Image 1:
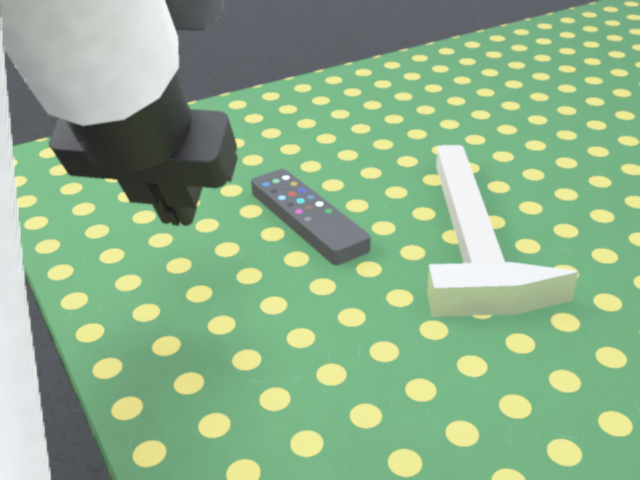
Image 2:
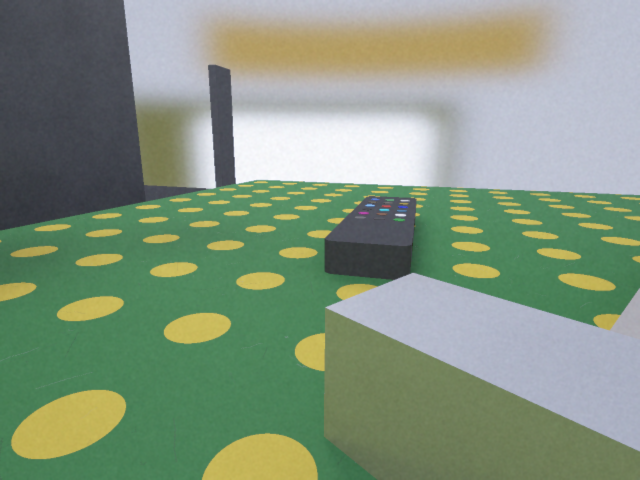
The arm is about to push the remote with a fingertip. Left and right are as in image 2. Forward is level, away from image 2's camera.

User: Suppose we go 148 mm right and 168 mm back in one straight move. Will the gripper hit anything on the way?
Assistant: No.
